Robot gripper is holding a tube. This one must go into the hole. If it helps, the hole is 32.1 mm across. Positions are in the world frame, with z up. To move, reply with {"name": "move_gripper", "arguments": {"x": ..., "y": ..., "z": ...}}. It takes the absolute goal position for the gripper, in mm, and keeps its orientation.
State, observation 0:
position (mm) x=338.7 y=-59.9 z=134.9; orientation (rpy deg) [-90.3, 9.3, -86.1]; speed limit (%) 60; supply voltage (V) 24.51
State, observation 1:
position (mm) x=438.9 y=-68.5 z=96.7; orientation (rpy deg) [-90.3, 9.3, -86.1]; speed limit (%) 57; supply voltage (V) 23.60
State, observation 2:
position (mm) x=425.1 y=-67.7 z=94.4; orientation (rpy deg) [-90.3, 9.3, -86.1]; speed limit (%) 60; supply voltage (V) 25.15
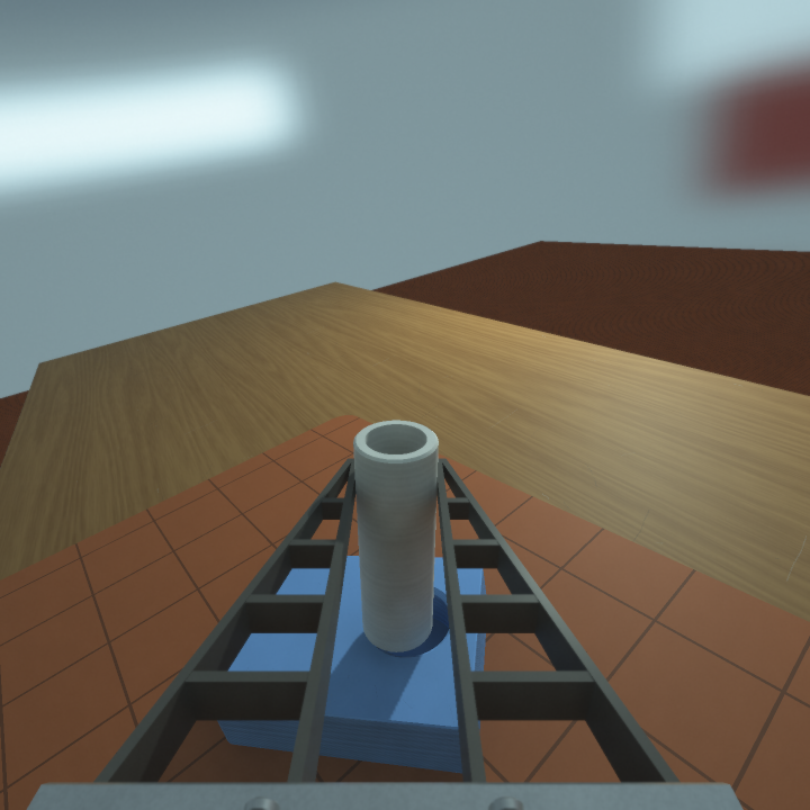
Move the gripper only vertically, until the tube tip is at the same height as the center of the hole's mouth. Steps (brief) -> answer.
Now at x=425.1 y=-67.7 z=94.4
Move by x=0.0 y=0.0 z=-4.9
x: 425.1 + 0.0 = 425.1
y: -67.7 + 0.0 = -67.7
z: 94.4 - 4.9 = 89.5
So: {"name": "move_gripper", "arguments": {"x": 425.1, "y": -67.7, "z": 89.5}}
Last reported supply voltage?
25.15 V
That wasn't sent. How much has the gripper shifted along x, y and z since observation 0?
x=86.4 y=-7.8 z=-40.5
